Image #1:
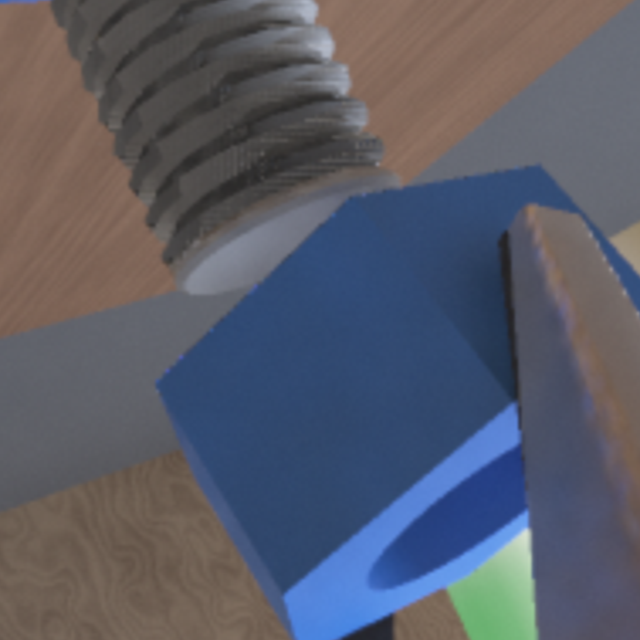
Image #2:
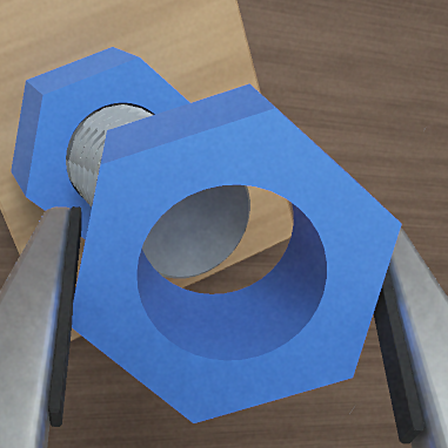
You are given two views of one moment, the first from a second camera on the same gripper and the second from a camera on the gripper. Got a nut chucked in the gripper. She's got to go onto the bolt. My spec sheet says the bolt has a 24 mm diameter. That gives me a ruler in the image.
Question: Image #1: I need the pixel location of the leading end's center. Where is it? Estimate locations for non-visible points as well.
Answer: (356, 327)
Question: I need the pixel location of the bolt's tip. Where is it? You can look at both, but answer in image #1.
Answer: (292, 242)
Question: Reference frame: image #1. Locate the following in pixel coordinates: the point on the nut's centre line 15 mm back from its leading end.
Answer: (449, 455)
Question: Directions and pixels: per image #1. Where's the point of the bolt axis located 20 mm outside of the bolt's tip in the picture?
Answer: (383, 439)
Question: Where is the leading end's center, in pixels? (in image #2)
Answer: (215, 222)
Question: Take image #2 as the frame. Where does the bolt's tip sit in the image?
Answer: (190, 216)
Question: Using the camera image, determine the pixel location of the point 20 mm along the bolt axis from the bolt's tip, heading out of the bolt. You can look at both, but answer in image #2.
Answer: (244, 262)
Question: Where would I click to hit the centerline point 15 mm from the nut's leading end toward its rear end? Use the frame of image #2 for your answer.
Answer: (226, 259)
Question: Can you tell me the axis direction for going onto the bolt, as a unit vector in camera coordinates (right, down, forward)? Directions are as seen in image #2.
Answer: [-0.32, -0.26, 0.91]
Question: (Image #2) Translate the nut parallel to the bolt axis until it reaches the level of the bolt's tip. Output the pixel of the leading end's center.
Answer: (191, 203)
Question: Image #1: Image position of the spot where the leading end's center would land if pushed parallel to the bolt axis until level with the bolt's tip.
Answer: (313, 235)
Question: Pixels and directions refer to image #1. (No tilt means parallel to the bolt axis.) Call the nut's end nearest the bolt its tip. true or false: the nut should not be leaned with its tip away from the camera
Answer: true
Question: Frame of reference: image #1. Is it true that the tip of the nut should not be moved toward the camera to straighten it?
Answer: No
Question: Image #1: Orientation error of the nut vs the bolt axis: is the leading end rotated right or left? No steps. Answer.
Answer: Left
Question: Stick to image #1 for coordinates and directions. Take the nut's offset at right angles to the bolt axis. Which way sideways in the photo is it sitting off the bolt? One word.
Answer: right
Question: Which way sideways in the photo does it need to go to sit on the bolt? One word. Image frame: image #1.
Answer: left
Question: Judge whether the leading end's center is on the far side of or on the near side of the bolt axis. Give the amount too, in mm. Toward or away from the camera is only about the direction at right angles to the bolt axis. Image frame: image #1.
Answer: 1.3 mm to the far side
